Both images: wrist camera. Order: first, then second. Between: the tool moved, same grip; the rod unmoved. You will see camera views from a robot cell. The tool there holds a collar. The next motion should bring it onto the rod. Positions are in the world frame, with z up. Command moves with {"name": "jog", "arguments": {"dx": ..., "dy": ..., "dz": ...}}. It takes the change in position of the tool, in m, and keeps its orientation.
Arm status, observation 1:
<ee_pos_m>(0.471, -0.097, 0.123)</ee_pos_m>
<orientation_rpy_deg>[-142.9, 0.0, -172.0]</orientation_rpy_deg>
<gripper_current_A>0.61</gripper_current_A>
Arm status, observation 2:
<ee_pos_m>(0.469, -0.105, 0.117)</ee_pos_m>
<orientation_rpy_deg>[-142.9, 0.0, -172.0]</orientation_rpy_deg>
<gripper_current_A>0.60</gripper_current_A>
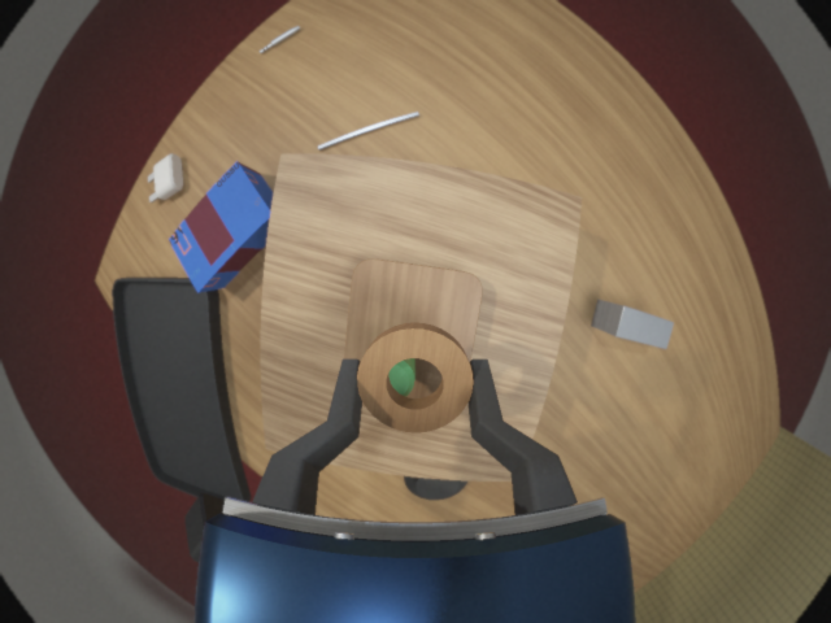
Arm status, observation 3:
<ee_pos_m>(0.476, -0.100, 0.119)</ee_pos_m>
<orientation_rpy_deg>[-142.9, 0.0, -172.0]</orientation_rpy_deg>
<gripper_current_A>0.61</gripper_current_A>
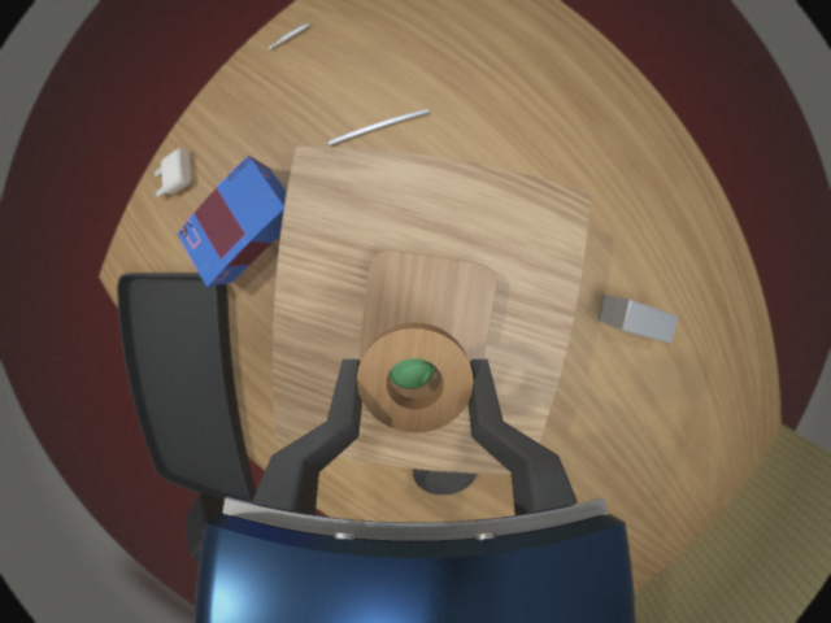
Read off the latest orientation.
[-142.9, 0.0, -172.0]
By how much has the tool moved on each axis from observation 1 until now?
(0.005, -0.003, -0.004)
